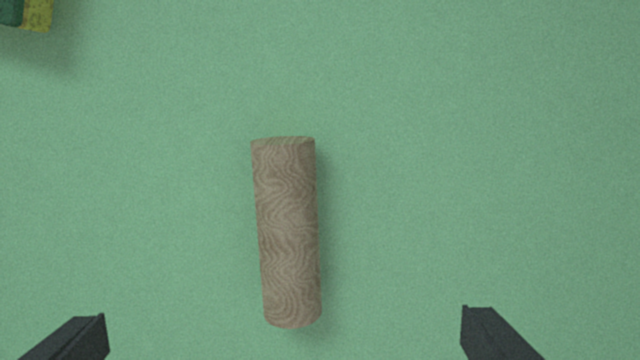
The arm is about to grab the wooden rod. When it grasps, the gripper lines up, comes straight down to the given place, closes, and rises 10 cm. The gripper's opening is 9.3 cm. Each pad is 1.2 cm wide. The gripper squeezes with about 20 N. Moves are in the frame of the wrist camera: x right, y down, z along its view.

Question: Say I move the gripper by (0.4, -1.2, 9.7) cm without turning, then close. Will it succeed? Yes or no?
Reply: Yes

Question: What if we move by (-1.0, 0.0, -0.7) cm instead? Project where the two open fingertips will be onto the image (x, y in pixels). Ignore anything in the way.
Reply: (51, 340) and (428, 332)

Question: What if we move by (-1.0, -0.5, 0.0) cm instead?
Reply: (70, 313) and (422, 305)

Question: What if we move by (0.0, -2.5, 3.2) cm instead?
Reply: (157, 223) and (428, 217)

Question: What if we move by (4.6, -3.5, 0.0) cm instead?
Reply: (281, 200) and (632, 193)

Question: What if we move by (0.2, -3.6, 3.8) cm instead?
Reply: (170, 191) and (430, 186)

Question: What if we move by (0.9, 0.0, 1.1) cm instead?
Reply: (159, 317) and (479, 310)
